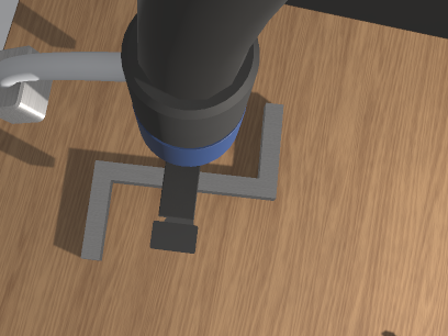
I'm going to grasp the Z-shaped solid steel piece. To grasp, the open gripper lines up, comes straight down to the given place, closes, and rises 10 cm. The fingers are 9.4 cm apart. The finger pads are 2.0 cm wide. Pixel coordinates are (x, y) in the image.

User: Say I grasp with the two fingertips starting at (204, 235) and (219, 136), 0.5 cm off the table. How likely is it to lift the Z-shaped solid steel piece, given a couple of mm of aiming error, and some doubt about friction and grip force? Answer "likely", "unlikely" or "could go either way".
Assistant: likely
